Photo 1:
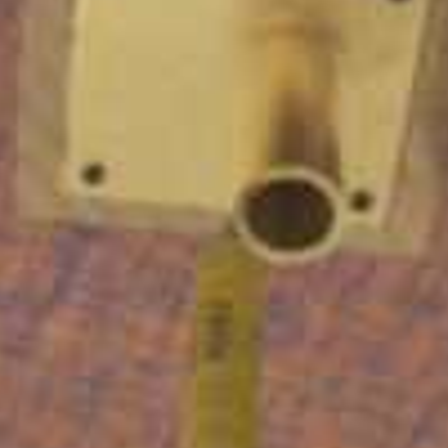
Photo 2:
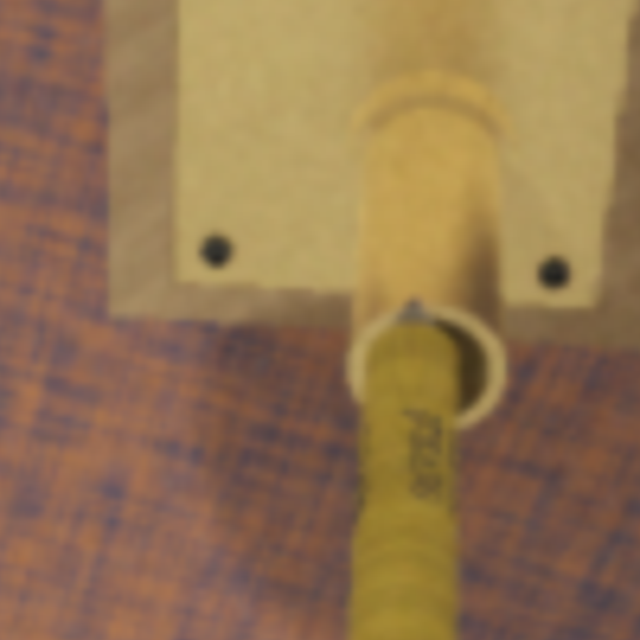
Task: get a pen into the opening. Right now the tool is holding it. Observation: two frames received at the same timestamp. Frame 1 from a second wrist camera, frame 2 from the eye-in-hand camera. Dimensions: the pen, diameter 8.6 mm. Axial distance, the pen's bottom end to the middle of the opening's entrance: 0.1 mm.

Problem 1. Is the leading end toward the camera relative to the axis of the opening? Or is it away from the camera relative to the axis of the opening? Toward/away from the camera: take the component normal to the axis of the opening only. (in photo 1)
away
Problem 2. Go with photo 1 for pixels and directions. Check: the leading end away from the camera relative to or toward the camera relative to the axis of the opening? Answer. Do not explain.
away
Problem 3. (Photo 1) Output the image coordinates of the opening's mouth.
(290, 215)
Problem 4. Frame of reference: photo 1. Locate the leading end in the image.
(230, 221)
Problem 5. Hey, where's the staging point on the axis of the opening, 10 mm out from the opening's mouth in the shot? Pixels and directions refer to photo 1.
(290, 256)
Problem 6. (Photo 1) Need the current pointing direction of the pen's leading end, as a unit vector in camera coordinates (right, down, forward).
[0.02, -0.71, 0.70]
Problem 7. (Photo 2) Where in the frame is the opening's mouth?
(427, 370)
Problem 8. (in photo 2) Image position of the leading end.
(413, 300)
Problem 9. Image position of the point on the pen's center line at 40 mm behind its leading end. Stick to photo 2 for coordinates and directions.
(405, 561)
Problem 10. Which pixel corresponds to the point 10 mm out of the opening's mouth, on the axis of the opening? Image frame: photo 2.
(425, 429)
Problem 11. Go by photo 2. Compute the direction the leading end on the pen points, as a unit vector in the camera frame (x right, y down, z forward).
[0.02, -0.71, 0.70]
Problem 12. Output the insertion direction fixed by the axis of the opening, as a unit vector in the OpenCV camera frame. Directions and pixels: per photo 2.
[0.02, -0.71, 0.70]
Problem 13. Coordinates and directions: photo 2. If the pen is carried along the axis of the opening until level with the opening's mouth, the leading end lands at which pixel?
(413, 300)
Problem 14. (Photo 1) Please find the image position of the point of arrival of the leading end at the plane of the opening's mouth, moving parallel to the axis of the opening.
(230, 221)
